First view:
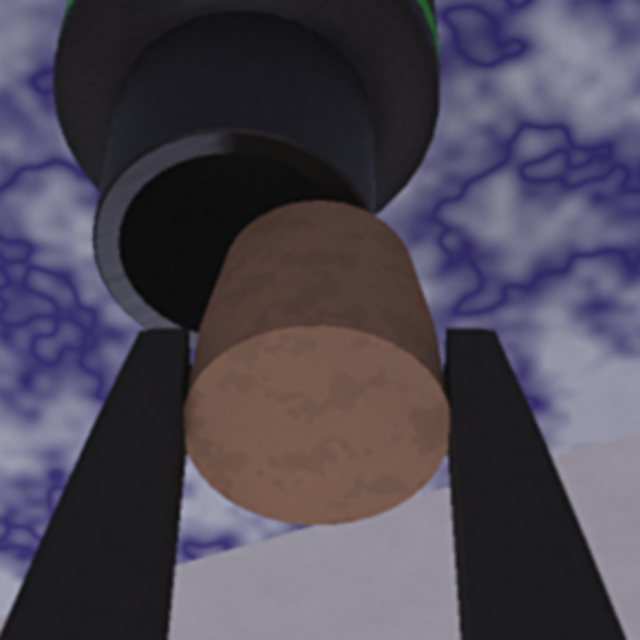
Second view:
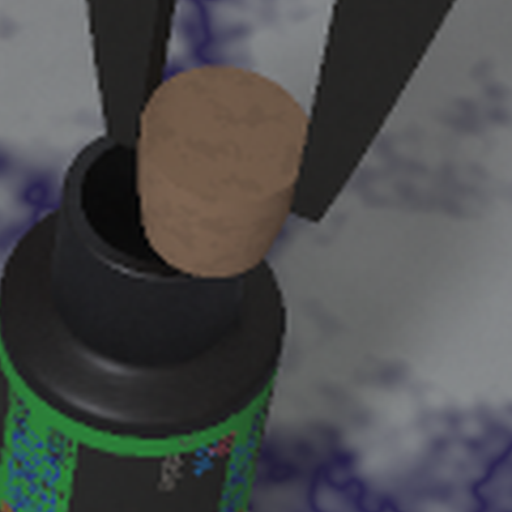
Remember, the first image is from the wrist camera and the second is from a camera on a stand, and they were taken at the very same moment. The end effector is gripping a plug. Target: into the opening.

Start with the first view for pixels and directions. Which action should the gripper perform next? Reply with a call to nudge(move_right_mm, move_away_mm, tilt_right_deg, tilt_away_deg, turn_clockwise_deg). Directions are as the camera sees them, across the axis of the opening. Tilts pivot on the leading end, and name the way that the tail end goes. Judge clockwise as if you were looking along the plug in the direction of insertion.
nudge(-9.5, -1.8, 0, 0, 0)
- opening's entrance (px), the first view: (234, 249)
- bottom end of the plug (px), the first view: (319, 279)
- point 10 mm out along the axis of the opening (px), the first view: (229, 305)
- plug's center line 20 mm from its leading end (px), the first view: (317, 399)
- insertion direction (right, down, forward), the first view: [0.00, -0.61, 0.79]
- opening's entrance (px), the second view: (159, 199)
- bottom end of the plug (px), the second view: (208, 223)
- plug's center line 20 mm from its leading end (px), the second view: (222, 150)
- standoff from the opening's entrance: 2.3 mm
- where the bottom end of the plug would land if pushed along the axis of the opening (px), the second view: (207, 231)
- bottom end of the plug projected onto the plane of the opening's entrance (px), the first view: (319, 266)
